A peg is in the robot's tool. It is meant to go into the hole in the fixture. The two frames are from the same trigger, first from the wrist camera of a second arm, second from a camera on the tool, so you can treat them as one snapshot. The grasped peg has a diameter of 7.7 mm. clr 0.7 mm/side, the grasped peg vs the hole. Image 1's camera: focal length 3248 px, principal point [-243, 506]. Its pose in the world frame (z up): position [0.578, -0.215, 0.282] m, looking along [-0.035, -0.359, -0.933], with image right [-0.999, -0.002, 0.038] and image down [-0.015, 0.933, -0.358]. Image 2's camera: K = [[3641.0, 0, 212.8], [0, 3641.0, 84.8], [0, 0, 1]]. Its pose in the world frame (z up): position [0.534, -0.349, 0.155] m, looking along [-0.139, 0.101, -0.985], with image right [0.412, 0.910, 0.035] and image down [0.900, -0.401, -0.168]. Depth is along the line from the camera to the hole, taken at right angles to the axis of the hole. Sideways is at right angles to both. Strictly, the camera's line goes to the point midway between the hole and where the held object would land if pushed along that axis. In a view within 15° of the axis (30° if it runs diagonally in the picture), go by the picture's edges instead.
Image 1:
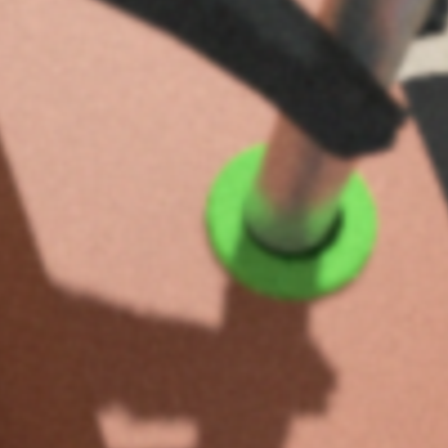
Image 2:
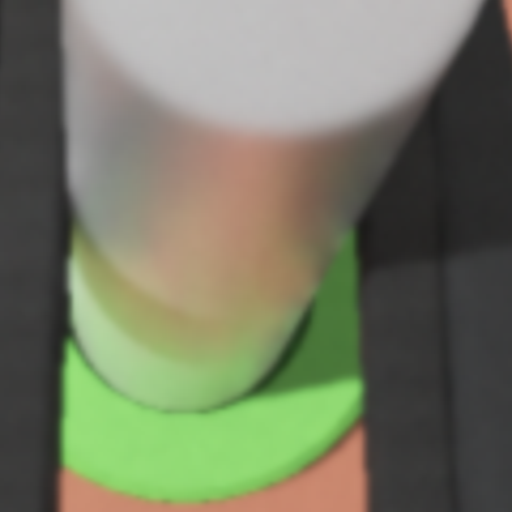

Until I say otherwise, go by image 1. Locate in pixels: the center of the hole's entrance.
[292, 215]

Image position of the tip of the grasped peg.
[287, 210]

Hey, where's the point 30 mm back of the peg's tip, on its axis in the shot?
[359, 41]

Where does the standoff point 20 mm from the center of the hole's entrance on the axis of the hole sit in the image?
[339, 107]

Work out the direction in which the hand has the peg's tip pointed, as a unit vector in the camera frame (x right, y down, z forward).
[-0.04, 0.36, 0.93]

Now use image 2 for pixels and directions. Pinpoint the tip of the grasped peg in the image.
[182, 301]

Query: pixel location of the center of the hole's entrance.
[186, 284]

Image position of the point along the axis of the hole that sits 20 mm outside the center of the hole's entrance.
[205, 207]

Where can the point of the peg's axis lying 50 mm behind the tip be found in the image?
[246, 48]

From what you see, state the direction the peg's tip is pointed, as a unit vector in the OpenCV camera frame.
[-0.04, 0.17, 0.99]

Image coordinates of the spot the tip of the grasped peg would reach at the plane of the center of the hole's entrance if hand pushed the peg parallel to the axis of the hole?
[182, 301]

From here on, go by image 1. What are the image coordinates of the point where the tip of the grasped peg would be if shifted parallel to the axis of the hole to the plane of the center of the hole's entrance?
[287, 211]

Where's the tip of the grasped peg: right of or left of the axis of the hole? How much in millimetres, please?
left, 0.6 mm
